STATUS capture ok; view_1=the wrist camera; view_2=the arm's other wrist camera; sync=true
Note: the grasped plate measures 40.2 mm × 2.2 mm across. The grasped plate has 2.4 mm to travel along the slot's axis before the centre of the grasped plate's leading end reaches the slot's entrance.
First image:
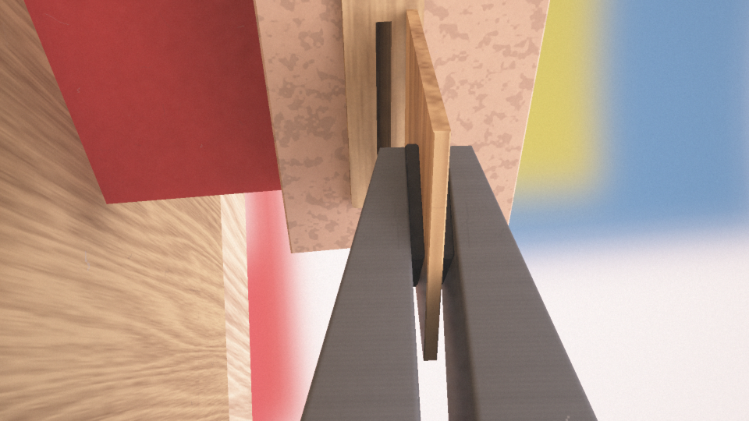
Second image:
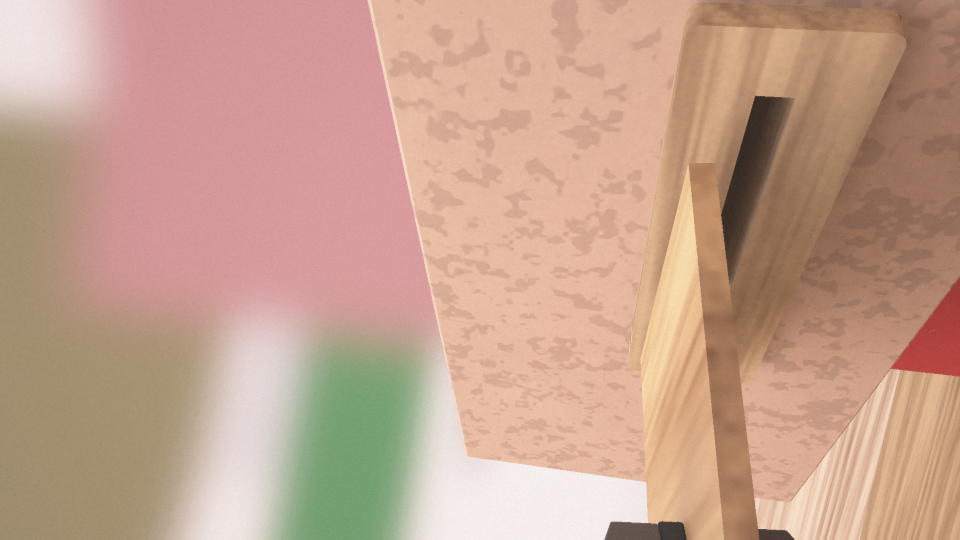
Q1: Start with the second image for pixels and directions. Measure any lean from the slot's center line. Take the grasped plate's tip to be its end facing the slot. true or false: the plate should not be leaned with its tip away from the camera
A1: false
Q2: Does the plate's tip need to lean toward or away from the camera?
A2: It needs to lean away from the camera.
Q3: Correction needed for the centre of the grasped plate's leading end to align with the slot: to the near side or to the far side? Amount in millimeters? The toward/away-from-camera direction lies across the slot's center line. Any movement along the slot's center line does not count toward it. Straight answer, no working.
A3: 2.1 mm to the near side
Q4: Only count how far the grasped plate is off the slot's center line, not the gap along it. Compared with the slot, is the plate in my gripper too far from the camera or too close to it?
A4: It's too far from the camera.
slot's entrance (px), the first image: [383, 112]
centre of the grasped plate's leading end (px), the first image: [410, 103]
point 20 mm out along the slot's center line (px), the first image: [396, 164]
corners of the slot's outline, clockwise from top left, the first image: [375, 22], [391, 21], [390, 185], [377, 186]
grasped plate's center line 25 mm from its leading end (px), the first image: [419, 159]
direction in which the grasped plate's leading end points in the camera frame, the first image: [-0.01, -0.56, 0.83]
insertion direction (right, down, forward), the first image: [-0.12, -0.64, 0.76]
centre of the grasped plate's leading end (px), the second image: [669, 280]
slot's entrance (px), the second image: [726, 251]
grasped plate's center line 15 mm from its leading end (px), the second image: [678, 413]
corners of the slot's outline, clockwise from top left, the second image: [755, 95], [795, 98], [708, 353], [682, 350]
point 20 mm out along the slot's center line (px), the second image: [730, 425]
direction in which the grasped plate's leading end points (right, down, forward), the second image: [0.07, -0.86, 0.51]
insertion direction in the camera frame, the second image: [0.18, -0.79, 0.58]
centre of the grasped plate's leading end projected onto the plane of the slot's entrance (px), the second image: [670, 263]
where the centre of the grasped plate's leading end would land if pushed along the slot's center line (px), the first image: [408, 98]
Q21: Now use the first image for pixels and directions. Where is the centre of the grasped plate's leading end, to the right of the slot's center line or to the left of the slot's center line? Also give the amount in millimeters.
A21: 6.0 mm right
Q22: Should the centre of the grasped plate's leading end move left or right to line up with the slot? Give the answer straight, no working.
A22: left
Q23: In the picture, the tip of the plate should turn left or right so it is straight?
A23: left
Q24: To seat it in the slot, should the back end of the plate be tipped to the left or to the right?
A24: right
